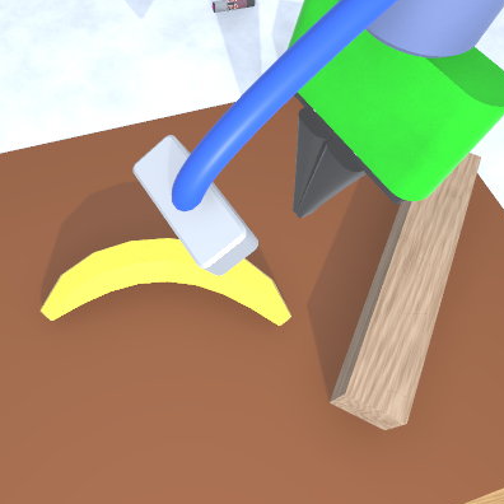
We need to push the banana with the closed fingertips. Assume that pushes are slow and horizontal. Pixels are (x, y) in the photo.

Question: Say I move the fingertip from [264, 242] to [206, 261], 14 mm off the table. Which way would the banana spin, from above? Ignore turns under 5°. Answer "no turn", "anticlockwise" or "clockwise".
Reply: clockwise
